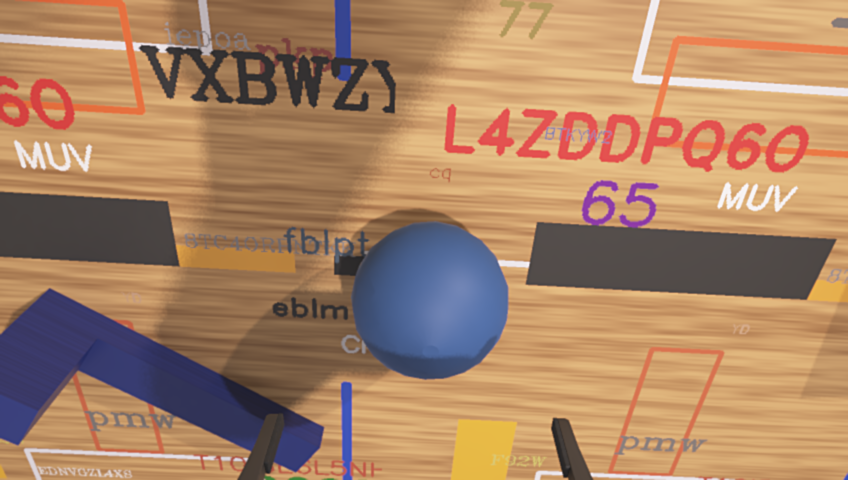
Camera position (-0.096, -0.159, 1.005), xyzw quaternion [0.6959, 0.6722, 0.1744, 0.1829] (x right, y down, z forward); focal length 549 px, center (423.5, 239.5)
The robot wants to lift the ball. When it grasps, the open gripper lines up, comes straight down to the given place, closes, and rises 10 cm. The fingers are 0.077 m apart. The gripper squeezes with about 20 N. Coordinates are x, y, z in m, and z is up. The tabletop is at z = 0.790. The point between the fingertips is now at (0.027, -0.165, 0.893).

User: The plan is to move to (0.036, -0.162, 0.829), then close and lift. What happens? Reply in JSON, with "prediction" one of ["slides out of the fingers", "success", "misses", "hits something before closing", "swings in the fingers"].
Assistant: {"prediction": "success"}
